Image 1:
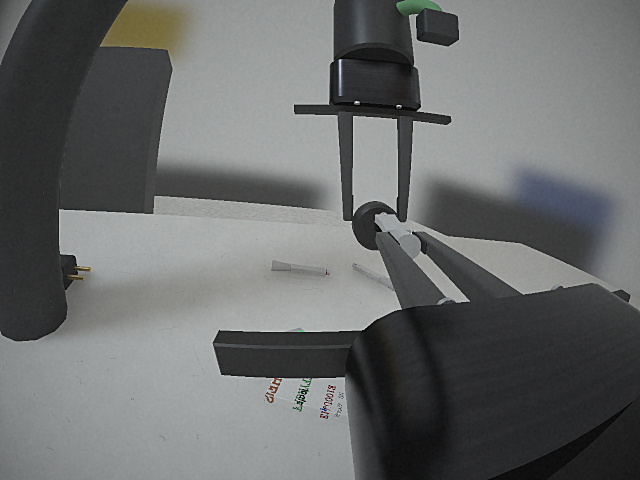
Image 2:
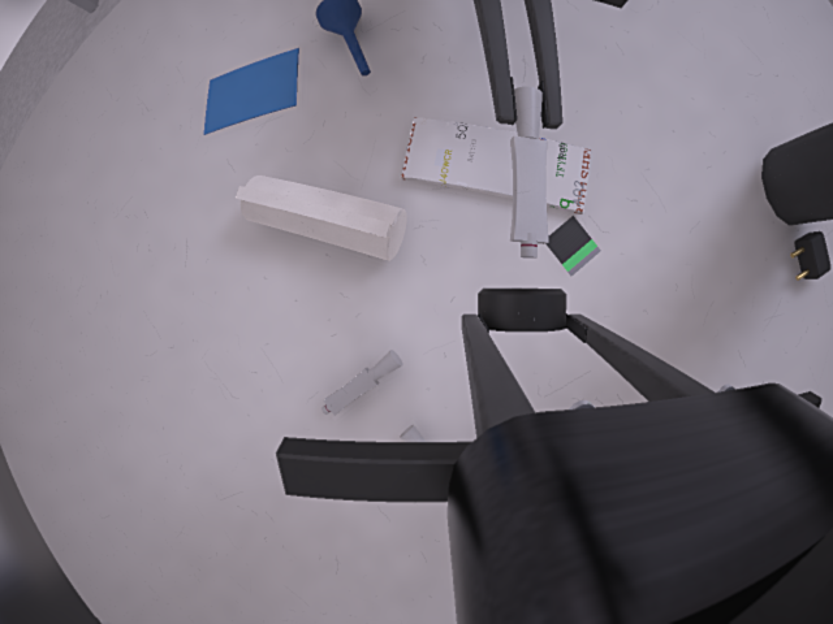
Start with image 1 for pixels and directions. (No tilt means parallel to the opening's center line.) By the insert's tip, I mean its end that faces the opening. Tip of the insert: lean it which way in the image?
Left
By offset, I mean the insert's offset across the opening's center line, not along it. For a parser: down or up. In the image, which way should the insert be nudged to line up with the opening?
down
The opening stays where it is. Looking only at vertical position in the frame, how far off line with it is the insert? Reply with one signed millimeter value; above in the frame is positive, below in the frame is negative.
+11.1 mm
